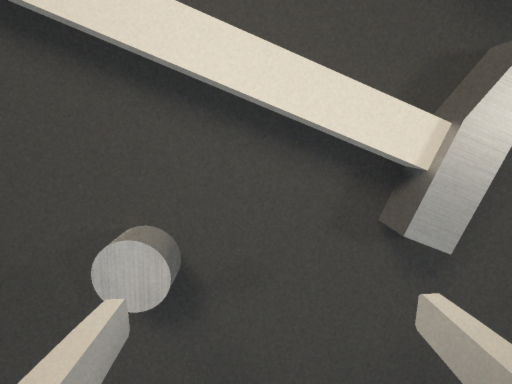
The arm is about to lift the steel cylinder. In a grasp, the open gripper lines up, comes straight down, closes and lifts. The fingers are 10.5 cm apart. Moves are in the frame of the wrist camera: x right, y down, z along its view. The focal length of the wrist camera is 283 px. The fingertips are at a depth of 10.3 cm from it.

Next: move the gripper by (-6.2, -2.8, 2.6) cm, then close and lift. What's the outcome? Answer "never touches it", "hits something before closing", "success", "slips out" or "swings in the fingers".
slips out

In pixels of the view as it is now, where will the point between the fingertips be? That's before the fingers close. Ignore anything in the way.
(135, 227)
